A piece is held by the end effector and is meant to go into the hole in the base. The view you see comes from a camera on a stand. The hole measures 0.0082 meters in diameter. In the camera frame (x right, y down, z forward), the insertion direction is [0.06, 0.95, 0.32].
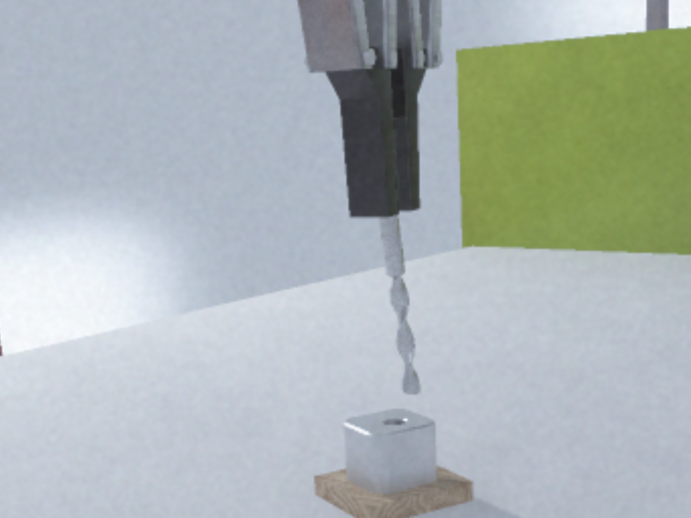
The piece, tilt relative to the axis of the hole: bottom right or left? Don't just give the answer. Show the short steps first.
Bottom at (411, 392)
50 mm back along its center line: (393, 254)
If it were straight, that would be at (405, 248)
The difference has a component of 12.1 px left
At about 3.02 px/mm, that's 12.1 / 3.02 = 4.0 mm
Its top leans asin(4.0 / 50) = 5° that way, so its bottom points right
=> right

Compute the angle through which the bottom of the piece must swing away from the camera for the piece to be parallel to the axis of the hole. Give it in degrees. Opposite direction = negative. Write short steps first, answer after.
If it were straight, the piece would be seen about 75° from end-on
It's seen about 67° from end-on
Its top leans 75 - 67 = 8° closer to the camera, so its bottom points farther from the camera
=> -8
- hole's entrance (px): (395, 421)
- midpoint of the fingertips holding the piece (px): (385, 213)
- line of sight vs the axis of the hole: 74°
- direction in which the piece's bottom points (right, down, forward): [0.15, 0.88, 0.46]
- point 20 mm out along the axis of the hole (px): (392, 367)
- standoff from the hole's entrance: 11.4 mm
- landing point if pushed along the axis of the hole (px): (413, 423)
